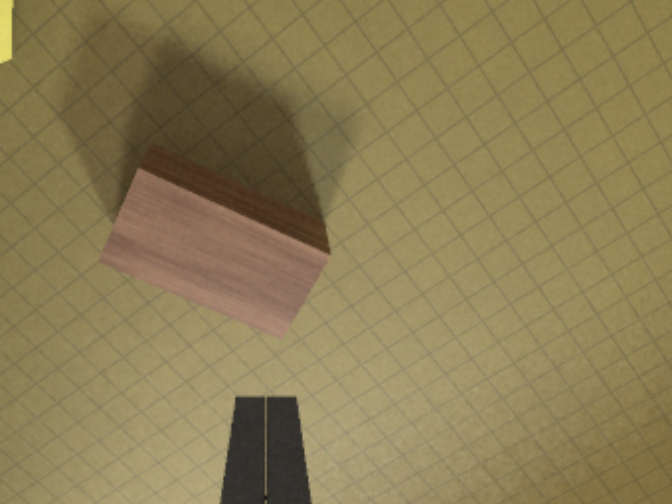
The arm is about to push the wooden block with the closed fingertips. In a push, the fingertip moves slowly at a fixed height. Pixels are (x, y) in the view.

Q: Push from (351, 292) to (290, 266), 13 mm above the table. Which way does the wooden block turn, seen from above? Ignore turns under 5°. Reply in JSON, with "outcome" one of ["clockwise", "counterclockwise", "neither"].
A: {"outcome": "neither"}

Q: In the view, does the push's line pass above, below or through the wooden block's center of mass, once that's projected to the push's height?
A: Through it

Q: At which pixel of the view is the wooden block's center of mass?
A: (216, 241)

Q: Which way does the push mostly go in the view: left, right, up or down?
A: left
